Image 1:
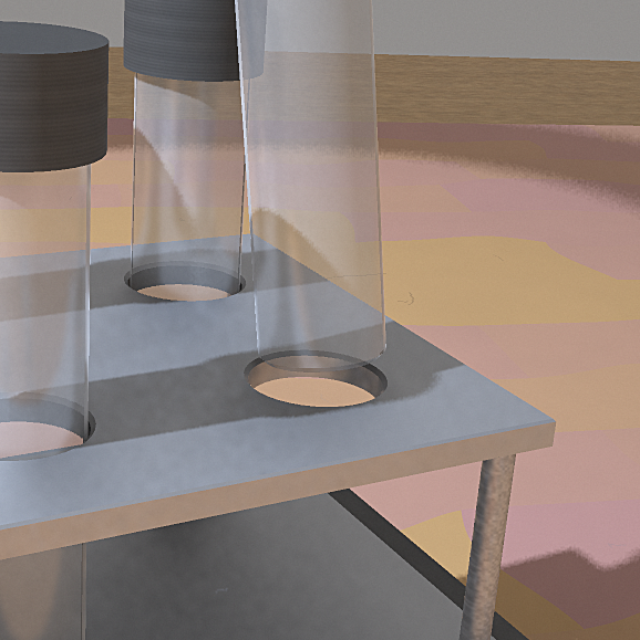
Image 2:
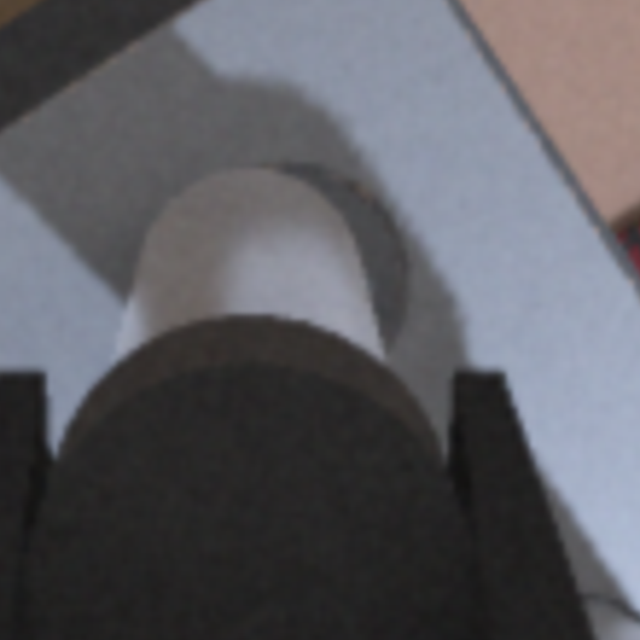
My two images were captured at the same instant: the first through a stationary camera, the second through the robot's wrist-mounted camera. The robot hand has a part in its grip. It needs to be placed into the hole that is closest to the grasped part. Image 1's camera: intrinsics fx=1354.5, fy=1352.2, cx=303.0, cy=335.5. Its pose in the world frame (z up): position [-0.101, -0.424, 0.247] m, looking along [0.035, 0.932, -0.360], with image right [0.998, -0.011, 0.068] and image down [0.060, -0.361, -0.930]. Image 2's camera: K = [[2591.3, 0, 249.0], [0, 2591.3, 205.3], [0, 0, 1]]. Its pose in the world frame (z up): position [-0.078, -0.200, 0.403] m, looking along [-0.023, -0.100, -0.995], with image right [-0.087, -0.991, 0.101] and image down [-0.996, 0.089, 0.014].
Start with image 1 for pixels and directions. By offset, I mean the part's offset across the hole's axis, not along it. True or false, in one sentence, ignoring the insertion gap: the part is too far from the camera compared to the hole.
True, it is too far from the camera.
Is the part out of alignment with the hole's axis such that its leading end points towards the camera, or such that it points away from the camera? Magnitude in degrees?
6 degrees towards
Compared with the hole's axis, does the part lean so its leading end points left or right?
Right
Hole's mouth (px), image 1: (315, 377)
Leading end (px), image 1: (322, 355)
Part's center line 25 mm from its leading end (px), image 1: (314, 201)
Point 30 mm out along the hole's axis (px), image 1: (330, 193)
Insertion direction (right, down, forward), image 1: [-0.07, 0.93, 0.36]
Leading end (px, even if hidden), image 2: (249, 277)
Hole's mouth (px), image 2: (289, 283)
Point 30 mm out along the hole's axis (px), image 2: (332, 299)
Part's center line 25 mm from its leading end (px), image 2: (249, 329)
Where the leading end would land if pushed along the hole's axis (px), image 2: (247, 276)
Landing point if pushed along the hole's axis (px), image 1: (321, 367)
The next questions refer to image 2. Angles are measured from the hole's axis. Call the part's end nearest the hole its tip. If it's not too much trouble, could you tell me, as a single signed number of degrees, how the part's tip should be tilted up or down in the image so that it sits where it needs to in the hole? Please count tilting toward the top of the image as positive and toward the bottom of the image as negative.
-8°
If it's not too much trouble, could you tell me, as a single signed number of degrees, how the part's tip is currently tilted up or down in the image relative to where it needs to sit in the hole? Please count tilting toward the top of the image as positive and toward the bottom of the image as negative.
+8°
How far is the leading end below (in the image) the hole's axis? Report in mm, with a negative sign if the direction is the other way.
-1
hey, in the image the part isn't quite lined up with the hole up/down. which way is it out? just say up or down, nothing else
up
